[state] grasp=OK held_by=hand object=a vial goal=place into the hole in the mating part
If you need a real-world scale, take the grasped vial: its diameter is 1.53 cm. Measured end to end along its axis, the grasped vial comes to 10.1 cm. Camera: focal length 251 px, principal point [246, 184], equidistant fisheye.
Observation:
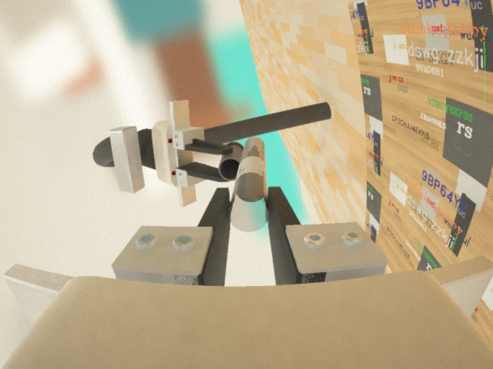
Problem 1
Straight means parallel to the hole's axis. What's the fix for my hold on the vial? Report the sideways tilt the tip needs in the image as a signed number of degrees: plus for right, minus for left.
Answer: -2.9°
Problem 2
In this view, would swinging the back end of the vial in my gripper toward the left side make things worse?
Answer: Yes
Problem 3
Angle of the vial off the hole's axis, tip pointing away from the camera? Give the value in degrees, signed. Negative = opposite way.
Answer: -2.1
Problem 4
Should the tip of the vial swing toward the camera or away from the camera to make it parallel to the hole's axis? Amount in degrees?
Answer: Away, 2.1 degrees
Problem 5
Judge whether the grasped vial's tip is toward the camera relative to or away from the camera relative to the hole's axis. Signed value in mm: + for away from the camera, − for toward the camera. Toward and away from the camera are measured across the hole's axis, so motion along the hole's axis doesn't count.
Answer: -23
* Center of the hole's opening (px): [230, 169]
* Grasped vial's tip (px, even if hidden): [254, 146]
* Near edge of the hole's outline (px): [231, 158]
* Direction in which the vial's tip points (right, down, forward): [0.05, -0.40, 0.92]
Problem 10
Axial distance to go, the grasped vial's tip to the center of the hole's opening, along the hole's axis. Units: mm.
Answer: Hard to tell at this size: about 2 to 24 mm. A closer look would help.
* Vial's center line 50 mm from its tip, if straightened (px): [257, 166]
